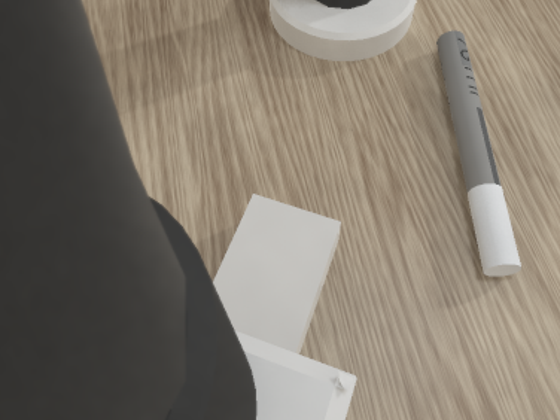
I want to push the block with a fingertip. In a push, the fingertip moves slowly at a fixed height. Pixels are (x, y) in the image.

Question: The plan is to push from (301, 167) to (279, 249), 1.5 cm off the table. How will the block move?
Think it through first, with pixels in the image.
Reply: In the image, it goes mostly down.
The center of mass is at (271, 282).
The push's line passes through the center of mass.
Pushing down, through the center of mass, slides it with almost no turn.
Answer: It slides along with almost no turn.
